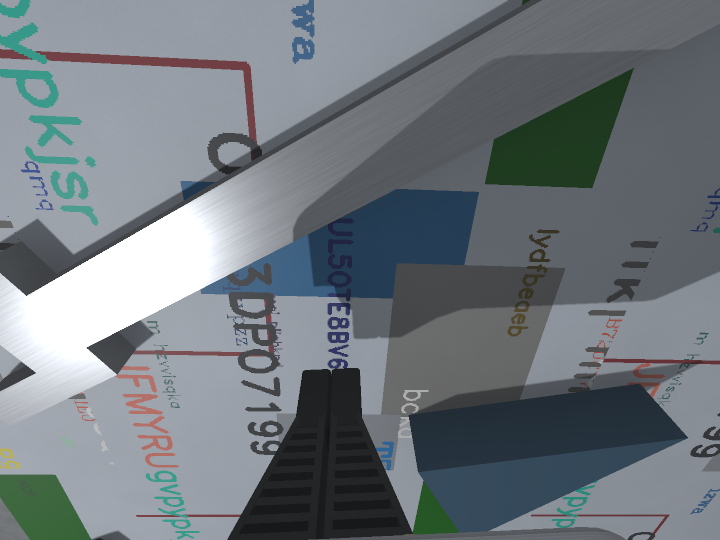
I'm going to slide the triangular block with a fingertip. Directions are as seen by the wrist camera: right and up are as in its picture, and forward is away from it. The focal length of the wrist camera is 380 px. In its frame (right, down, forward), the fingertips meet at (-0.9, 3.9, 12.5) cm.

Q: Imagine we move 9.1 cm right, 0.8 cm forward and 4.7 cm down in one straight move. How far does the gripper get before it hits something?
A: All the way

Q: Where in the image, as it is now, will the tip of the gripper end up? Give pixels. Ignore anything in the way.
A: (593, 514)
